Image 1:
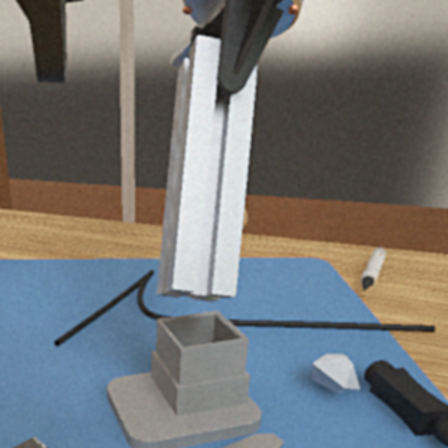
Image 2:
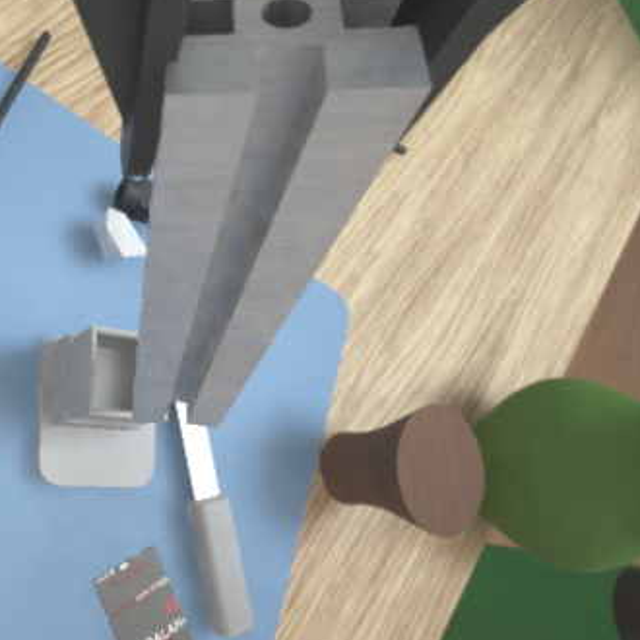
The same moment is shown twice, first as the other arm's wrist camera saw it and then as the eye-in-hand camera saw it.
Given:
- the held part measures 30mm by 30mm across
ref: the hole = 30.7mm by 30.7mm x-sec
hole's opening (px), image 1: (200, 328)
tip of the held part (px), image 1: (193, 295)
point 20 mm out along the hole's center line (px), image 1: (202, 293)
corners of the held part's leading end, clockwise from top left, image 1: (156, 295), (172, 288), (235, 296), (212, 302)
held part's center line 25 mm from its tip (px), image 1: (198, 245)
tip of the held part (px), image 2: (175, 386)
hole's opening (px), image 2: (130, 373)
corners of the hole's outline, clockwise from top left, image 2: (97, 332), (163, 342), (162, 413), (95, 408)
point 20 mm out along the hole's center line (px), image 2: (157, 364)
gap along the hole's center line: 22 mm
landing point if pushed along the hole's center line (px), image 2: (144, 393)
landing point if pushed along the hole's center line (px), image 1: (191, 336)
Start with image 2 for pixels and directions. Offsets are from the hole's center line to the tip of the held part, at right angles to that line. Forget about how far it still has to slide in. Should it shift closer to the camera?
Yes
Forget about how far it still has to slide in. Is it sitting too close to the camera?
No
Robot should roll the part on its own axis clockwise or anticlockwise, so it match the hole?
anticlockwise
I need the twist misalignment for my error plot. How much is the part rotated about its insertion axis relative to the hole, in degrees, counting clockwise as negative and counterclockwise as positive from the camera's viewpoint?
-7°
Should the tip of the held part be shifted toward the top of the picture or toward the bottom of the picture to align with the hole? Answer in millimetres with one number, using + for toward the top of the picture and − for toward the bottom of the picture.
9
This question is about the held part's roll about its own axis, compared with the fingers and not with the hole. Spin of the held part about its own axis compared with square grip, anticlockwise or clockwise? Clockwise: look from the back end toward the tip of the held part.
clockwise
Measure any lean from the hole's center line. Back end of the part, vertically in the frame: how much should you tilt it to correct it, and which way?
23°, down
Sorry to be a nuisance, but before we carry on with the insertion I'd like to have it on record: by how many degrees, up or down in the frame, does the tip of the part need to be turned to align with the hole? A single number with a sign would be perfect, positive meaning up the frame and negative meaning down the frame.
+23°
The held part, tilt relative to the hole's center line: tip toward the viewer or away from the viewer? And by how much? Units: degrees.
22° away
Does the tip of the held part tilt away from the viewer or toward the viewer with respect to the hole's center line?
away
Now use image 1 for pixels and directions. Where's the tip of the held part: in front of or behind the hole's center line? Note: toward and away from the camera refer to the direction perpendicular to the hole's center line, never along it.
in front
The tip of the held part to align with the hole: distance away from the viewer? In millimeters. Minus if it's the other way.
9
